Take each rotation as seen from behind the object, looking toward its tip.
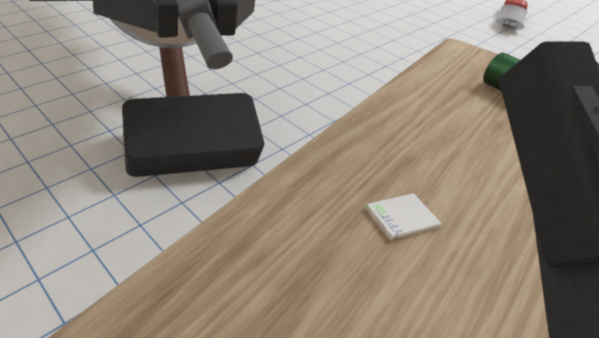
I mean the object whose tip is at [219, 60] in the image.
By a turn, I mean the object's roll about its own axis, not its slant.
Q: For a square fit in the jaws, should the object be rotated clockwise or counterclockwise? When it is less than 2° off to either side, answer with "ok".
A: counterclockwise
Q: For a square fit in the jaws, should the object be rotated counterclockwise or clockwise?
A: counterclockwise
